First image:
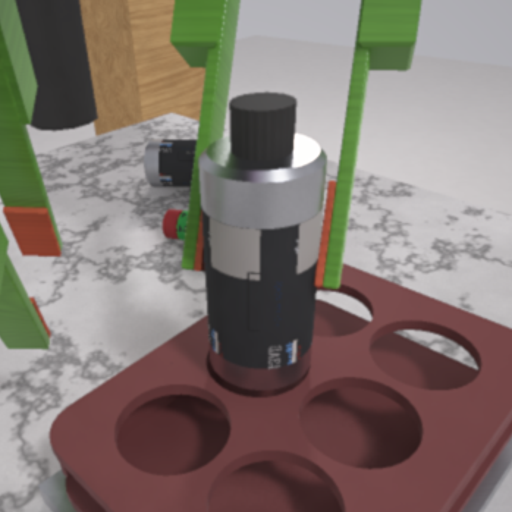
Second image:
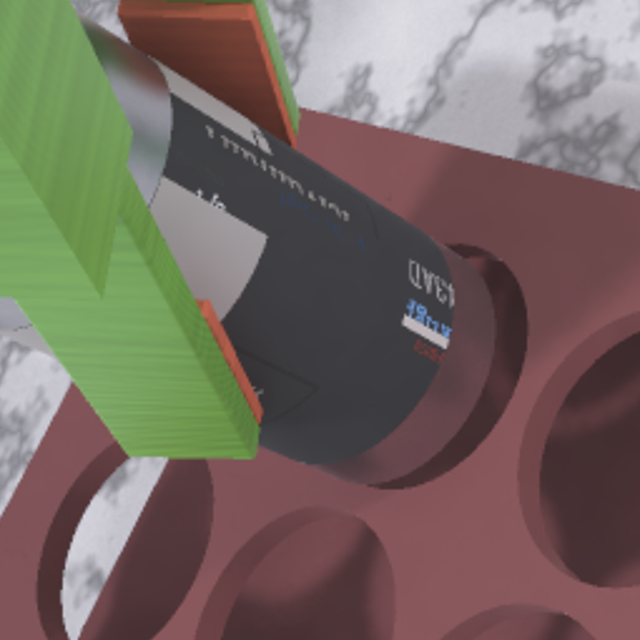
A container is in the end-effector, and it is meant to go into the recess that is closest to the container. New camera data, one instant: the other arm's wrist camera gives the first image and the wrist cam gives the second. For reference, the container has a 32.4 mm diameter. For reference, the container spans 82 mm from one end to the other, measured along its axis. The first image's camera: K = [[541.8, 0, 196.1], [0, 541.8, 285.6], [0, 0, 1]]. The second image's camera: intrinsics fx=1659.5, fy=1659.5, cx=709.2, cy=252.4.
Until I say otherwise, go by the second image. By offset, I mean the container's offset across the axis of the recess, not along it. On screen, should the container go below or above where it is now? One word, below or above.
above

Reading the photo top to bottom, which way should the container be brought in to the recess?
Toward the top
